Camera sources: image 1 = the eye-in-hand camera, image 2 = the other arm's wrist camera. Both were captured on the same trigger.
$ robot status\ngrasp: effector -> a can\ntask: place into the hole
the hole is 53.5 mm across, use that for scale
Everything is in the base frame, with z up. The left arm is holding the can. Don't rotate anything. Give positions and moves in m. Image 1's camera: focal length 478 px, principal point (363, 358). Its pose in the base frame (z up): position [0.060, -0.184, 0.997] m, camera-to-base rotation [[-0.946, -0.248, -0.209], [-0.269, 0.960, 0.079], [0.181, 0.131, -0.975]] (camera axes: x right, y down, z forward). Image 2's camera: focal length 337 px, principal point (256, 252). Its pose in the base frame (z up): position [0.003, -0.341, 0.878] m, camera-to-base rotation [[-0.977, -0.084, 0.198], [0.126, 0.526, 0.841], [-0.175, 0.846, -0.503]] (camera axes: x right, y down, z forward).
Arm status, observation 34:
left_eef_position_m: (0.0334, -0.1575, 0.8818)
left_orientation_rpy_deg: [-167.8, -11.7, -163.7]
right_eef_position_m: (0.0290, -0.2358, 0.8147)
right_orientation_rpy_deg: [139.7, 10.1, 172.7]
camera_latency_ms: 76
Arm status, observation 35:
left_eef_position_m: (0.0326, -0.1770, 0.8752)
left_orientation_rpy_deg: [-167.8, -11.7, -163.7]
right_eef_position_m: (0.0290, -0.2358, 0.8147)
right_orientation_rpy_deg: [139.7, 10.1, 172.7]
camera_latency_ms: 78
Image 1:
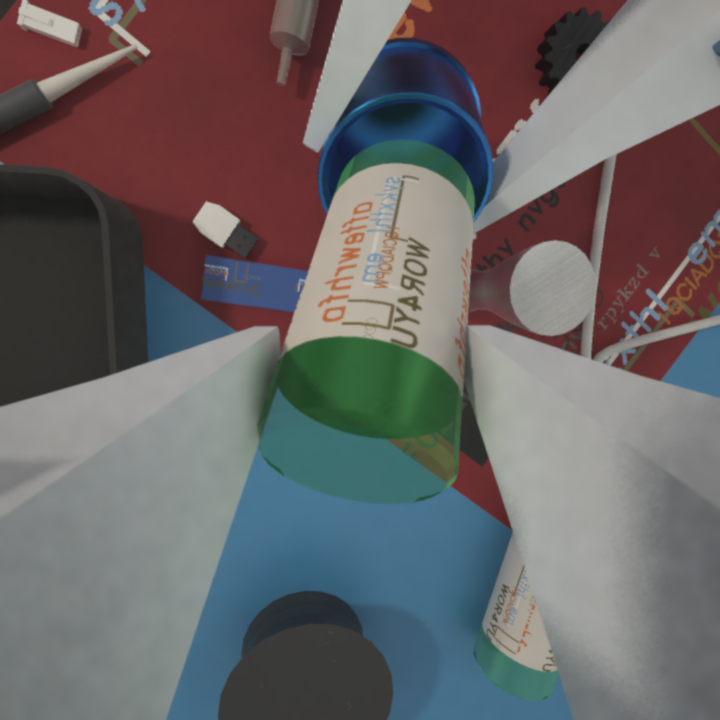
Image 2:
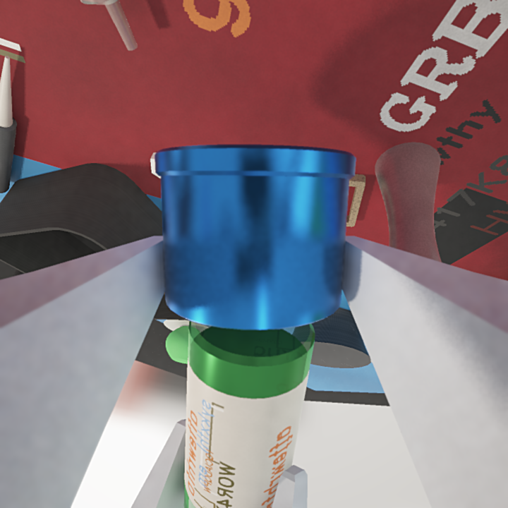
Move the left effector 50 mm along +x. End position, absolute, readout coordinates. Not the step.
(0.0826, -0.1770, 0.8752)
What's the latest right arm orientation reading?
[139.7, 10.1, 172.7]
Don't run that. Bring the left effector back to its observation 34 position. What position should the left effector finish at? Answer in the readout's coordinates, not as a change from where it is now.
(0.0334, -0.1575, 0.8818)
